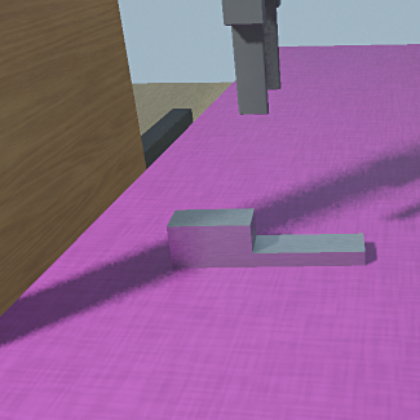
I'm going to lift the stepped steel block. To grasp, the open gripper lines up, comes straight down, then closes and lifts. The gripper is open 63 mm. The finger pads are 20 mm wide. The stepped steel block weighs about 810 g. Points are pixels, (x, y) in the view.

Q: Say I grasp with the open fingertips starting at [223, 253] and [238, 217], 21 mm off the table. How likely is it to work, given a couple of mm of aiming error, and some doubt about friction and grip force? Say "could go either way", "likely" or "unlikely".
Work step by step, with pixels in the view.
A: Way in: clear.
The fingers overlap it by 16 mm from their tips.
Width at the pads: 30 mm
Once gripped, the pads press on it head-on.
Weight: about 810 g
Center of mass: [243, 241], 10 mm horizontally from the middle of where it's gripped
The pads can hold that.
Answer: likely
